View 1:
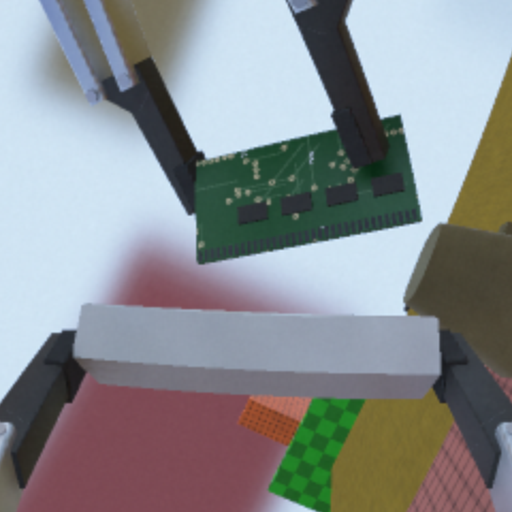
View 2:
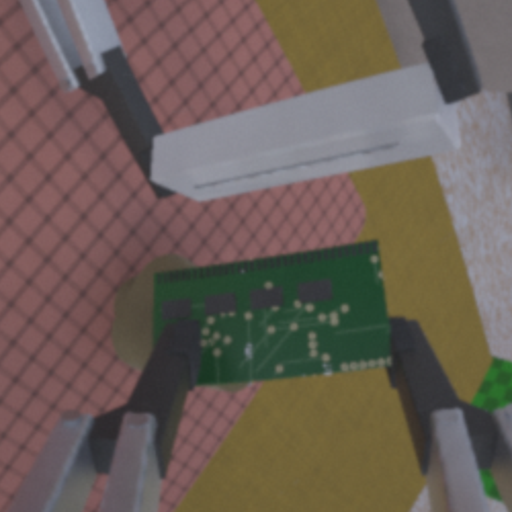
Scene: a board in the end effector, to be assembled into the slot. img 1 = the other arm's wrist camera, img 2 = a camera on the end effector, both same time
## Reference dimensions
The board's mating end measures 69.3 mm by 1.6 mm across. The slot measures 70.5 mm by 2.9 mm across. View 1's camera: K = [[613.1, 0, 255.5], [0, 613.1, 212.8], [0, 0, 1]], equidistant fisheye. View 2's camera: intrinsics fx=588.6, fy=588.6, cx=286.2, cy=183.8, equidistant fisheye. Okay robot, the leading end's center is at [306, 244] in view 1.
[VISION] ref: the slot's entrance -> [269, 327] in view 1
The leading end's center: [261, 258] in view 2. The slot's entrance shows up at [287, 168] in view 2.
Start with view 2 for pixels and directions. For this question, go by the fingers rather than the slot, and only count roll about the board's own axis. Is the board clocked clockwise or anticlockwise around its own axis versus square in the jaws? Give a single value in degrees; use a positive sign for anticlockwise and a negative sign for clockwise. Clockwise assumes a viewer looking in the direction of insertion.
+14
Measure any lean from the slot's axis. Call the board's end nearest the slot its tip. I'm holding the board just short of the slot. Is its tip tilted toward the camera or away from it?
Away from the camera.
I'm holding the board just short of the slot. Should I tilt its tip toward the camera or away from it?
Toward the camera.
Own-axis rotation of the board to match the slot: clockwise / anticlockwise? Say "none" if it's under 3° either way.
anticlockwise
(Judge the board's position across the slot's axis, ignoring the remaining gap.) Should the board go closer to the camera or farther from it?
Closer
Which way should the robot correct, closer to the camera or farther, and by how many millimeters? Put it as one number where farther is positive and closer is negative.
-4.5 mm
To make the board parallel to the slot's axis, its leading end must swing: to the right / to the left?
right
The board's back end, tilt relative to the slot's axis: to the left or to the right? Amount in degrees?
right, 3°
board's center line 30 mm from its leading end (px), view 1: [296, 156]
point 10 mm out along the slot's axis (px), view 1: [272, 294]
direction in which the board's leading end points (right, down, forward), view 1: [0.06, 0.90, -0.43]
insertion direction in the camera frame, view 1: [-0.07, 0.85, -0.52]
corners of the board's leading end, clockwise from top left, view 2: [157, 272], [373, 239], [373, 241], [159, 273]
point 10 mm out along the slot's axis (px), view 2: [287, 199]
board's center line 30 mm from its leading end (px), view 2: [266, 358]
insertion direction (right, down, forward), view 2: [-0.01, -0.94, 0.33]
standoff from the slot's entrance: 2.65 cm
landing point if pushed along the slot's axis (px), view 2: [261, 173]
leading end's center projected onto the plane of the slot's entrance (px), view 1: [303, 328]
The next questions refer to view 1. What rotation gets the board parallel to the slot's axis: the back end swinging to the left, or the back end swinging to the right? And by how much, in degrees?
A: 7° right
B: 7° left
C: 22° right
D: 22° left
A
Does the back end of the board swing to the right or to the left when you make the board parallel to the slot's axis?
right
